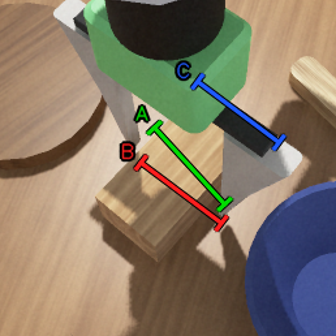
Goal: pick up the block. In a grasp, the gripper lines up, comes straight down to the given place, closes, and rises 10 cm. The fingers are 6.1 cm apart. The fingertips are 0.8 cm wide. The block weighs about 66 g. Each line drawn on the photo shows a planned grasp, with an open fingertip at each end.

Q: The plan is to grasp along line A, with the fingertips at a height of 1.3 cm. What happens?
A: It's held firmly, and lifts cleanly.
